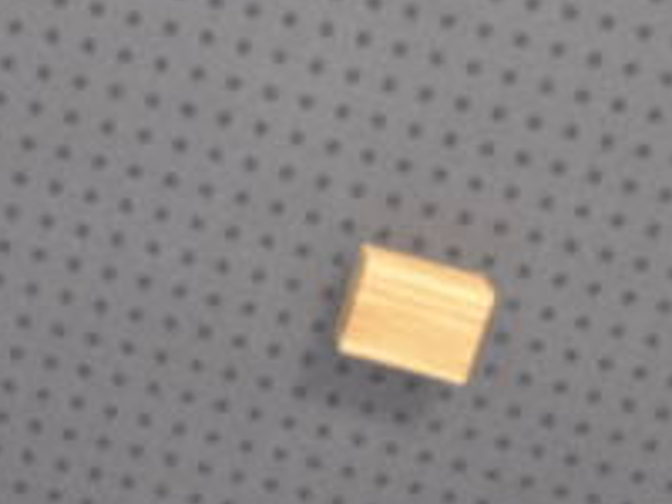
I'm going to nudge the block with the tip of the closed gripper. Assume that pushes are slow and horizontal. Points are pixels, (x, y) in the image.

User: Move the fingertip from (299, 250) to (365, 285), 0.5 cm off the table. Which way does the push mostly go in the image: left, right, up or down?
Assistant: right

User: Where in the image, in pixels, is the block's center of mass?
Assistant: (412, 313)

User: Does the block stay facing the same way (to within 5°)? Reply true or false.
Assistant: true
